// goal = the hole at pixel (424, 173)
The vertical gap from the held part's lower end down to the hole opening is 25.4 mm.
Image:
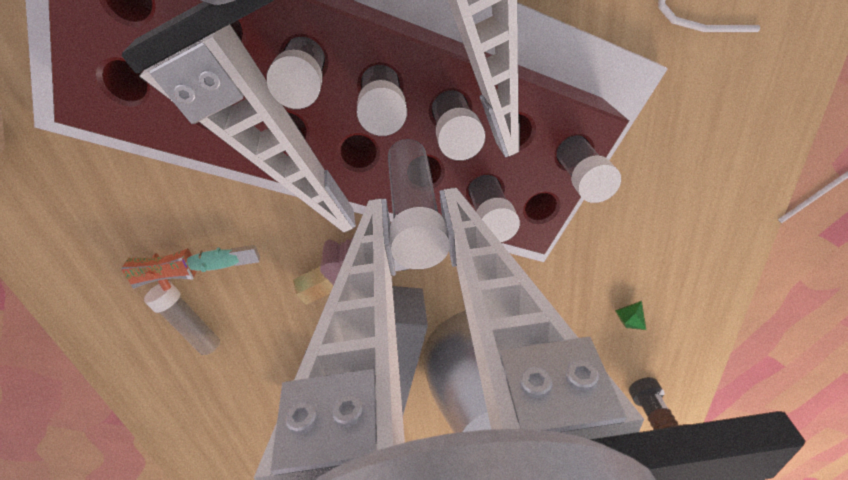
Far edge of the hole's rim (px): (427, 188)
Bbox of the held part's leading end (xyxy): [389, 139, 423, 169]
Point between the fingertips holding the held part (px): (414, 209)
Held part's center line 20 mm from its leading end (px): (411, 188)
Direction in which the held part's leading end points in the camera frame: [-0.10, -0.66, 0.75]
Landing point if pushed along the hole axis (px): (402, 126)

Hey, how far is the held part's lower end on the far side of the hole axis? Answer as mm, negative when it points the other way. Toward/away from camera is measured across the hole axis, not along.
-21.5

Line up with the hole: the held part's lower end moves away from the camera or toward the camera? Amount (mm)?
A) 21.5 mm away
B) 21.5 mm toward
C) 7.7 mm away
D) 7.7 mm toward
A

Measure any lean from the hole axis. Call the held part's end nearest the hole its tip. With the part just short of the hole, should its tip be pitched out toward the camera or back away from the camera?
Back away from the camera

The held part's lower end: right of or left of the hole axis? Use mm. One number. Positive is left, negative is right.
5.3
